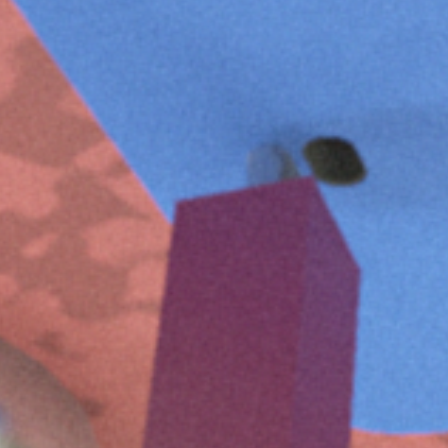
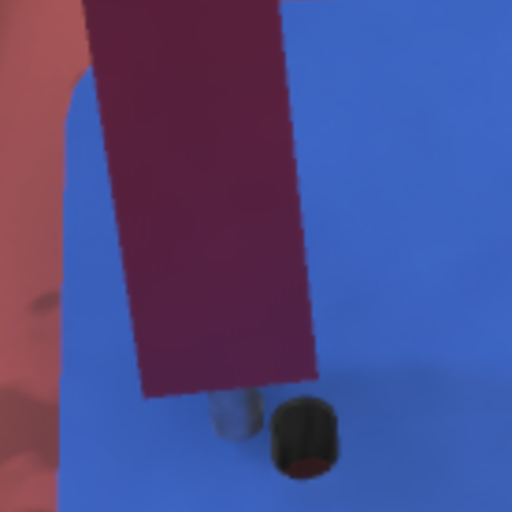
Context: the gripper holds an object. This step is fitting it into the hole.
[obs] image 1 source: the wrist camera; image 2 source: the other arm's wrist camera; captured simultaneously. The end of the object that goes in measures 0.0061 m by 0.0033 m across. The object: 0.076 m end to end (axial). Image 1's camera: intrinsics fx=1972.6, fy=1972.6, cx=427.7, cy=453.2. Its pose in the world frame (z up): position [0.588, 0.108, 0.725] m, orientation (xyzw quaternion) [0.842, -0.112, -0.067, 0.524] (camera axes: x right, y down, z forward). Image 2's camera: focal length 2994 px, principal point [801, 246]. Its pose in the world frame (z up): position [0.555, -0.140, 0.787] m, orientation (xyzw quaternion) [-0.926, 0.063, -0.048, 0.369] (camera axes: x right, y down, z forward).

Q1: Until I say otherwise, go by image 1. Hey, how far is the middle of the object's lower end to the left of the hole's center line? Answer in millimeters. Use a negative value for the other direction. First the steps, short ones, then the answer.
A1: Leading end at [276, 169], hole at [335, 162]
Gap along the axis ≈ 1.1 mm
Pushed straight in, it lands at [277, 157]
Its miss has a component of 58.0 px left
Scale that way ≈ 12.95 px/mm
Offset = 58.0 / 12.95 = 4.5 mm
So: 4.5

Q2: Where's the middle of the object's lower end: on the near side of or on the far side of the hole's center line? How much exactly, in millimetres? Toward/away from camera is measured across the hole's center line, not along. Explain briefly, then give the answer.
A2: Image 1: leading end at [276, 169], hole at [335, 162]
Image 2: leading end at [237, 411], hole at [304, 437]
Let g be the gap along the axis, d the offset away from image 1's camera, and s the offset to the right in image 1
s ≈ -4.5 mm
In image 1 it looks 0.7 mm out along the axis: 0.82 g + 0.57 d + 0.01 s = 0.7
In image 2 it looks 2.2 mm out along the axis: 0.65 g - 0.71 d - 0.29 s = 2.2
Solving: g = 1.1 mm, d = -0.3 mm
So: Near side, 0.3 mm

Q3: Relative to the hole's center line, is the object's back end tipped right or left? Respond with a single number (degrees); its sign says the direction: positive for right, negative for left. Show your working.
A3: Leading end at [276, 169]
20 mm back along its center line: [256, 378]
If it were straight, that would be at [268, 399]
The difference has a component of 12.5 px left
At about 13.96 px/mm, that's 12.5 / 13.96 = 0.9 mm
Its back end leans asin(0.9 / 20) = 3° that way, so its leading end points right
So: -3

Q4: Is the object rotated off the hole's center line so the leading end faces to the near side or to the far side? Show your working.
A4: Leading end at [276, 169]
20 mm back along its center line: [256, 378]
If it were straight, that would be at [268, 399]
The difference has a component of 17.5 px to the near side
At about 6.54 px/mm, that's 17.5 / 6.54 = 2.7 mm
Its back end leans asin(2.7 / 20) = 8° that way, so its leading end points to the far side
So: Far side
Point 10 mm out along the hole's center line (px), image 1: [333, 272]
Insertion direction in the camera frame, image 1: [0.00, -0.90, 0.44]
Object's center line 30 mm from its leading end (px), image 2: [188, 29]
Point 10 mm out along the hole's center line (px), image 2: [291, 335]
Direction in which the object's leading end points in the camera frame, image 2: [-0.02, 0.78, 0.62]
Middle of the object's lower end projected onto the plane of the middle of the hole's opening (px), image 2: [239, 422]
